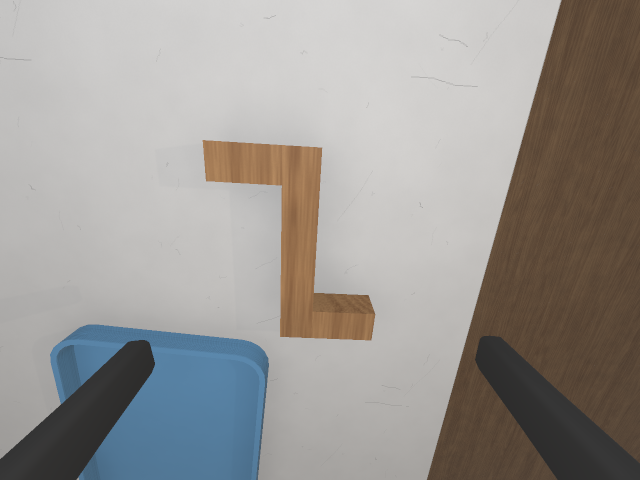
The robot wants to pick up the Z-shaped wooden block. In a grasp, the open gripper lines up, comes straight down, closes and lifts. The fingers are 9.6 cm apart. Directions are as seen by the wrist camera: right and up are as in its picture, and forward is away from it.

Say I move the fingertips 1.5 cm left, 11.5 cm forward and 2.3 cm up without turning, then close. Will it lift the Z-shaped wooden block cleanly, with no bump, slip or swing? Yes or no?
Yes

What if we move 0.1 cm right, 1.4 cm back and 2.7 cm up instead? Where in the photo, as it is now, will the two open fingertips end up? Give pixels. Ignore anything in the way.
(121, 266) and (516, 262)

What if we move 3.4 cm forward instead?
(203, 319) and (429, 316)

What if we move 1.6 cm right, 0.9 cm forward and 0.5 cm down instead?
(218, 357) and (508, 353)

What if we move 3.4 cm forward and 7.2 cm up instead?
(203, 148) and (430, 147)

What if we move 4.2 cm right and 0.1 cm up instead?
(296, 351) and (618, 347)

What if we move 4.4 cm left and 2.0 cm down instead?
(3, 420) and (330, 414)

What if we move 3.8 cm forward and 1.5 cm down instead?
(207, 351) and (426, 348)

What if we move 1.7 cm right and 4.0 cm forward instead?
(247, 315) and (462, 312)
